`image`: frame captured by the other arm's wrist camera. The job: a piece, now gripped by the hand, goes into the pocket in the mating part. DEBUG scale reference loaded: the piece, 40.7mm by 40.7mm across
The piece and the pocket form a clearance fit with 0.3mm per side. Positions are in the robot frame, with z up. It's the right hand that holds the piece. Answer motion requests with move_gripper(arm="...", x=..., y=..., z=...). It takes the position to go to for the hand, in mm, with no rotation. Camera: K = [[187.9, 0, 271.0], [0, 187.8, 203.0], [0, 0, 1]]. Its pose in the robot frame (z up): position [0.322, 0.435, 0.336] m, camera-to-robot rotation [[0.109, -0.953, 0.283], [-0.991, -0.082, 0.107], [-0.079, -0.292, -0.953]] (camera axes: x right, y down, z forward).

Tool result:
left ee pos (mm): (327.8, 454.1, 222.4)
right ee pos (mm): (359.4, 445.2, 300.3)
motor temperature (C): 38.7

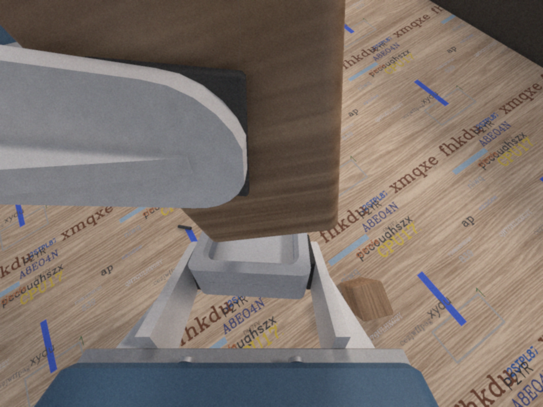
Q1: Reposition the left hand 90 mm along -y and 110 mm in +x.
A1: move_gripper(arm="left", x=437.8, y=364.1, z=222.4)
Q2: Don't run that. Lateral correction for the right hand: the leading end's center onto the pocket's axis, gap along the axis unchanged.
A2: move_gripper(arm="right", x=368.8, y=455.9, z=294.4)
